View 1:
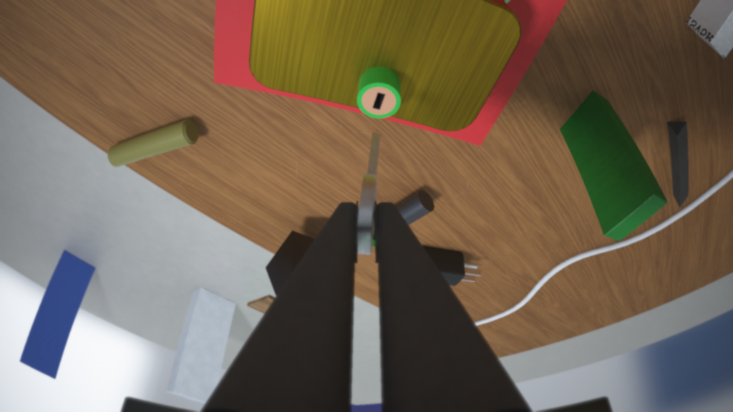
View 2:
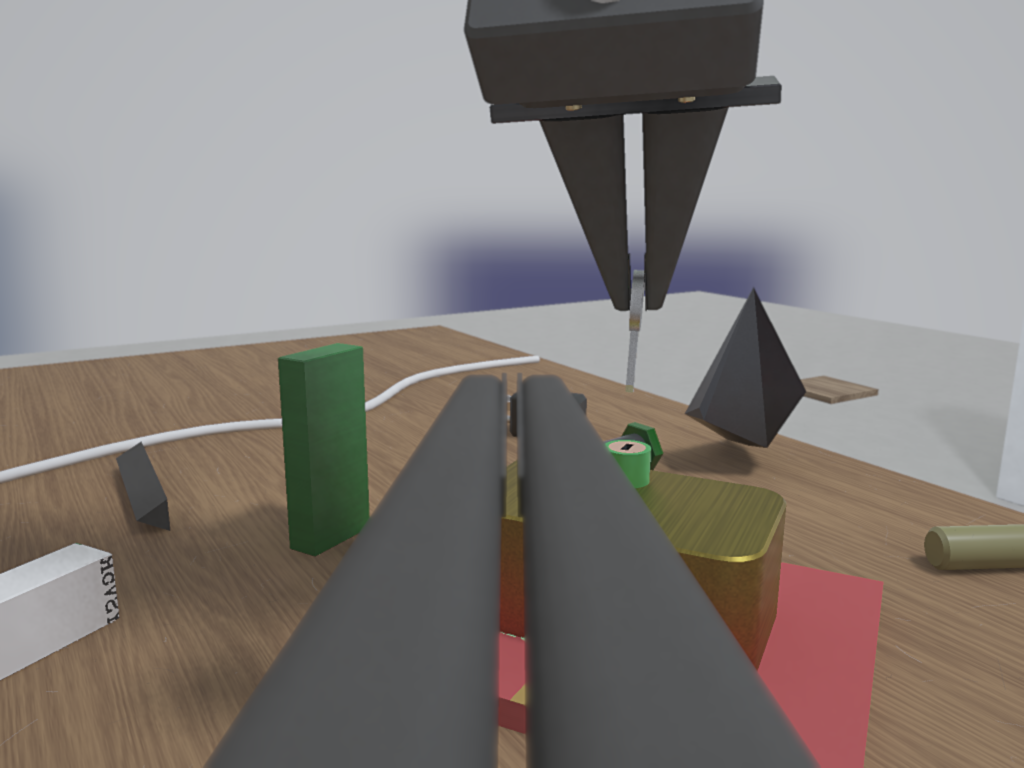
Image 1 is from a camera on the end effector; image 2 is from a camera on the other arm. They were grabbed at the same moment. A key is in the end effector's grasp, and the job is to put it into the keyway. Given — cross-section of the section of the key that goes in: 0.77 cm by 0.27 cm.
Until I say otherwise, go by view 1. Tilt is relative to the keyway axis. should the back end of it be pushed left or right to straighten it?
right
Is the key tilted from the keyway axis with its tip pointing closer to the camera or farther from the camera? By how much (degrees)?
Closer, 7°
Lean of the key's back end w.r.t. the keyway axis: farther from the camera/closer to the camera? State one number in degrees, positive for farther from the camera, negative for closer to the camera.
7
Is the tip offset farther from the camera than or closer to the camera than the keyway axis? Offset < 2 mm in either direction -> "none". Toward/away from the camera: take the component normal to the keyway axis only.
none
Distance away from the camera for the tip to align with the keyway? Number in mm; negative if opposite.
-0.1
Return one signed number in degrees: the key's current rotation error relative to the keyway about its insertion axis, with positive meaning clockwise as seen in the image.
-15
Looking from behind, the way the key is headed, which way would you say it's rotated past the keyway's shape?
Counterclockwise.
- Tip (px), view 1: (376, 134)
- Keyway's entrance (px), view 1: (378, 101)
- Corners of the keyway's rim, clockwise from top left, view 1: (377, 92), (385, 94), (379, 109), (372, 107)
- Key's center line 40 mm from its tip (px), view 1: (365, 234)
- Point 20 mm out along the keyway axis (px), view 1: (376, 132)
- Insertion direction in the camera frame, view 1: [0.06, -0.77, 0.63]
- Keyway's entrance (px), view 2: (627, 447)
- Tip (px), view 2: (629, 391)
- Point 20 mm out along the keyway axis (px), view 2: (629, 395)
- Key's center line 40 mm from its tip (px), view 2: (638, 282)
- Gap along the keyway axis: 21.2 mm
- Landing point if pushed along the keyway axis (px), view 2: (627, 447)
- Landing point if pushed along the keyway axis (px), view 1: (378, 101)
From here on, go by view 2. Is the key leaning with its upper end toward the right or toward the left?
Its upper end is leaning toward the right.
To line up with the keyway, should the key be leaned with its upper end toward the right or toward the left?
Its upper end should be leaned toward the left.
